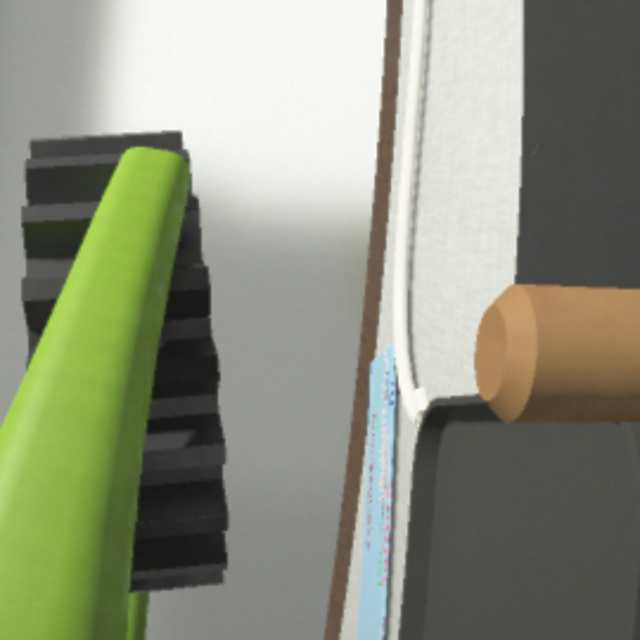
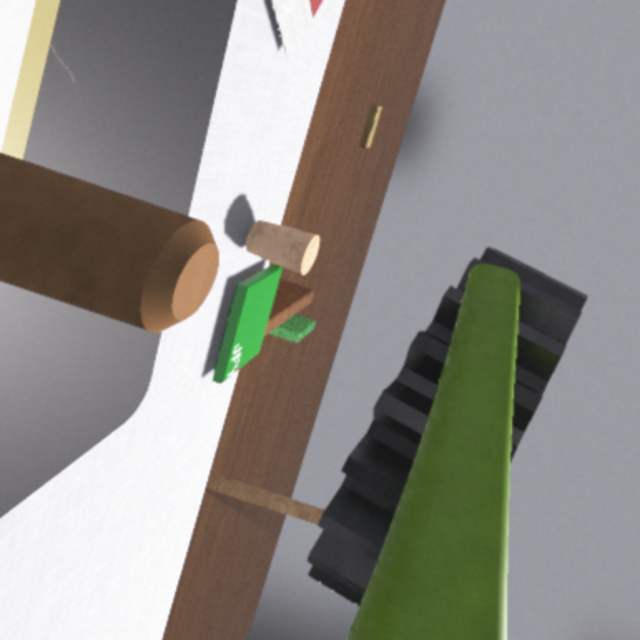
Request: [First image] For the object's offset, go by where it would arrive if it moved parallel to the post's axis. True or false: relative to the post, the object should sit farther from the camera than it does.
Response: True
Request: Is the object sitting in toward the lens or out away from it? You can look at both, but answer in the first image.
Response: in
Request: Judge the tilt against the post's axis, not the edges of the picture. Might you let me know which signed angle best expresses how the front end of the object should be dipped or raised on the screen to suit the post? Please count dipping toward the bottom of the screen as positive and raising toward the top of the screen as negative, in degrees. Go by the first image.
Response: +10°
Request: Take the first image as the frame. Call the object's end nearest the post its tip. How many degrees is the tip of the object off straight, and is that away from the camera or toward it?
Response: 5°, away from the camera
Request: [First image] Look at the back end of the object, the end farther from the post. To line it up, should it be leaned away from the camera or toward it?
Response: Away
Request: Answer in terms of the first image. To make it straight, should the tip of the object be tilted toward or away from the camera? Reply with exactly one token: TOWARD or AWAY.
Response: TOWARD
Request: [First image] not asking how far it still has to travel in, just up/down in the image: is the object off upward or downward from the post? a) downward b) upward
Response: a
